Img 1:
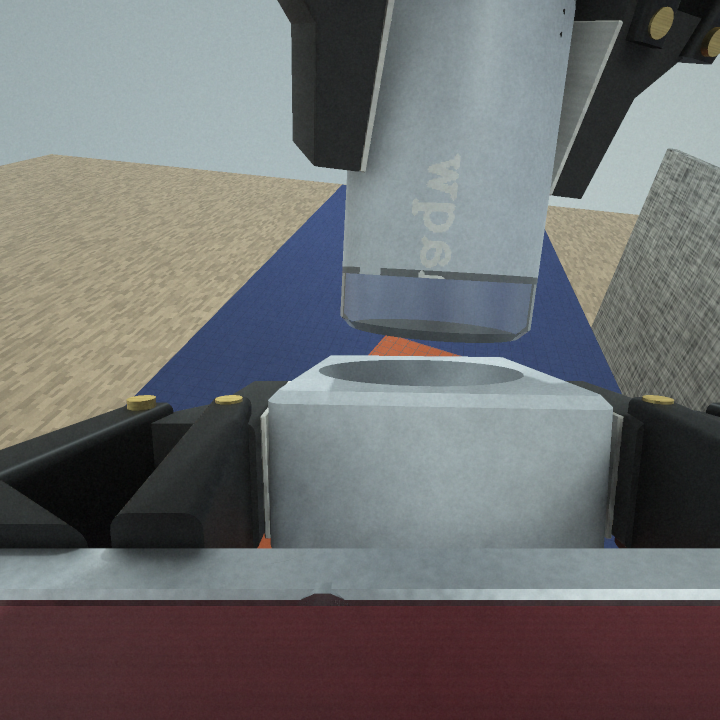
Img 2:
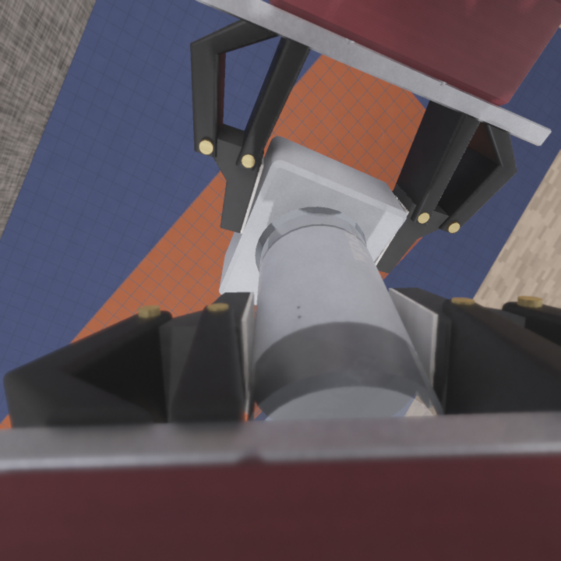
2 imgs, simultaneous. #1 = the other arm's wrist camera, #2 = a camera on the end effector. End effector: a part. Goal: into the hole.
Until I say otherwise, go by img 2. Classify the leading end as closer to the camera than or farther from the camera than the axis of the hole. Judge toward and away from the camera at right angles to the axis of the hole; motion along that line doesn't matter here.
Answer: Closer

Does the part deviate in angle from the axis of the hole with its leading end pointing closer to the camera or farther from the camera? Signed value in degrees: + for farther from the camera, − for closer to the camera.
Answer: 6

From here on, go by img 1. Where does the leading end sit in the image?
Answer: [431, 328]

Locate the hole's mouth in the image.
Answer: [418, 370]

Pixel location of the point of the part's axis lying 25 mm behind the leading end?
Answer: [441, 214]

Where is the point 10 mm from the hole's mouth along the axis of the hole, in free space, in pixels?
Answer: [418, 328]

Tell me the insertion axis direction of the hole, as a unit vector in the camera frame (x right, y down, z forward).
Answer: [0.00, 0.99, 0.10]

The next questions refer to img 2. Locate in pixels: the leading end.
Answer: [313, 260]

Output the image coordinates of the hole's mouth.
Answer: [310, 257]

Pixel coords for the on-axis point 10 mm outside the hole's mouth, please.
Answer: [313, 271]

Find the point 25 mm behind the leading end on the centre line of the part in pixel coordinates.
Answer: [319, 298]

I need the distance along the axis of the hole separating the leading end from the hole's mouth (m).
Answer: 0.010

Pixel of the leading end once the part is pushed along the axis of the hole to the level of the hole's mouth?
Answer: [310, 246]

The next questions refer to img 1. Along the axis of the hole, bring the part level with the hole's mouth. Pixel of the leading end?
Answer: [430, 372]

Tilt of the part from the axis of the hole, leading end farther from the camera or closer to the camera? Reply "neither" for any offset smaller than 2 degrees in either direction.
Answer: Farther
